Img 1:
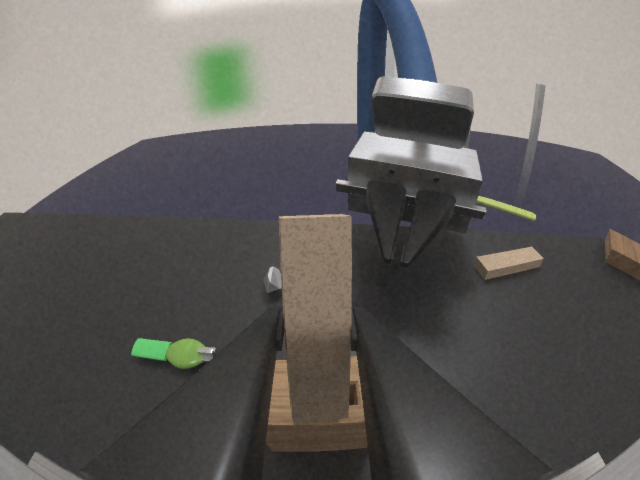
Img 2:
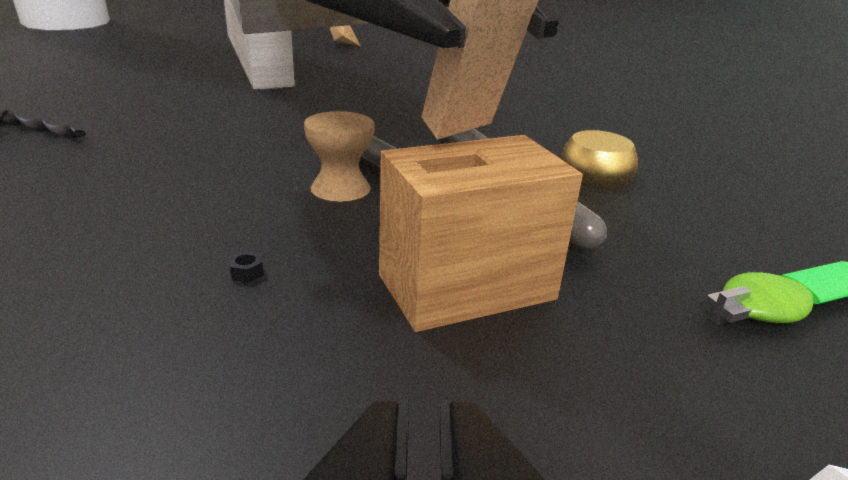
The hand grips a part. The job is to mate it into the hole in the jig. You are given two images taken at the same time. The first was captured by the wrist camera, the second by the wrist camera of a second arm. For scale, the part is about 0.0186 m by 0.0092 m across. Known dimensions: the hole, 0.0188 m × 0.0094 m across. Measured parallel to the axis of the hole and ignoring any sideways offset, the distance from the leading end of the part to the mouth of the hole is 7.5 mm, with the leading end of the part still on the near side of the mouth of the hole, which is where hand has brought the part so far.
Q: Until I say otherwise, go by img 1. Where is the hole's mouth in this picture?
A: [332, 395]
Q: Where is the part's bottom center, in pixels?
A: [318, 413]
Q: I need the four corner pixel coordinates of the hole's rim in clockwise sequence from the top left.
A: [308, 385], [356, 382], [358, 403], [308, 406]
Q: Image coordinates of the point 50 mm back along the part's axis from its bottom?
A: [315, 277]
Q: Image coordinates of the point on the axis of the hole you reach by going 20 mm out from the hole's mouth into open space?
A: [332, 370]
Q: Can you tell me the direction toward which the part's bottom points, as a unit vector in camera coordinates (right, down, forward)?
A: [0.02, 0.99, 0.12]
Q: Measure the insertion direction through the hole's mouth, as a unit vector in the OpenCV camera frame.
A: [0.06, 0.84, 0.54]
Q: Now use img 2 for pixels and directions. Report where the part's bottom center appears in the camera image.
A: [456, 120]
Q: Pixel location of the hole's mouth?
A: [453, 160]
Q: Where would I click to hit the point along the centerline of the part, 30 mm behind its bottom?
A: [484, 33]
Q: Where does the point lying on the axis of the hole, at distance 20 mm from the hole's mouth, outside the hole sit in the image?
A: [459, 89]
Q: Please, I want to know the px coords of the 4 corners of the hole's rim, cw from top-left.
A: [415, 157], [475, 150], [491, 163], [429, 171]
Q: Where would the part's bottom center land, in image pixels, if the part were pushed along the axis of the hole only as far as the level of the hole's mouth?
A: [454, 144]
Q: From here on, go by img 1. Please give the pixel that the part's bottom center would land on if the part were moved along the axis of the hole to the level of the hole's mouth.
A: [319, 420]
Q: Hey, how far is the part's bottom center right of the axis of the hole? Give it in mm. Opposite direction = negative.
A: -5.7
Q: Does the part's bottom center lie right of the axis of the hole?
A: No
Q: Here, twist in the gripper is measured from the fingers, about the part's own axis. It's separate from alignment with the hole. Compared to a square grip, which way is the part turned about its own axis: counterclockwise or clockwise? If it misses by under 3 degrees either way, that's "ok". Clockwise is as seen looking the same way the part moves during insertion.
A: Counterclockwise
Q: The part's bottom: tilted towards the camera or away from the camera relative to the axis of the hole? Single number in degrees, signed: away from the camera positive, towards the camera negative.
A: -26.1
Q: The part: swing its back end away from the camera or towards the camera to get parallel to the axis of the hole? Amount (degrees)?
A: Towards, 26.1 degrees
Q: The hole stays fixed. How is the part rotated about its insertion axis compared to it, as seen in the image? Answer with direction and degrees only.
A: counterclockwise 9.9 degrees
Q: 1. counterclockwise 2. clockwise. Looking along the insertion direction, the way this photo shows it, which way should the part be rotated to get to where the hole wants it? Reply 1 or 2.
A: 2
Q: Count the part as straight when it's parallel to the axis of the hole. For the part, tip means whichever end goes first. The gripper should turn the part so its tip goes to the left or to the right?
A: So the tip goes to the right.
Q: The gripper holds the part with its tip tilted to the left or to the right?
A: The tip is tilted to the left.
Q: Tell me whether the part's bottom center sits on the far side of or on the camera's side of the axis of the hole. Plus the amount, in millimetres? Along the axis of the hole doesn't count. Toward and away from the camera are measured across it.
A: Camera's side, 10.5 mm
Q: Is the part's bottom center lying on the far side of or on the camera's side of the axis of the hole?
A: Camera's side
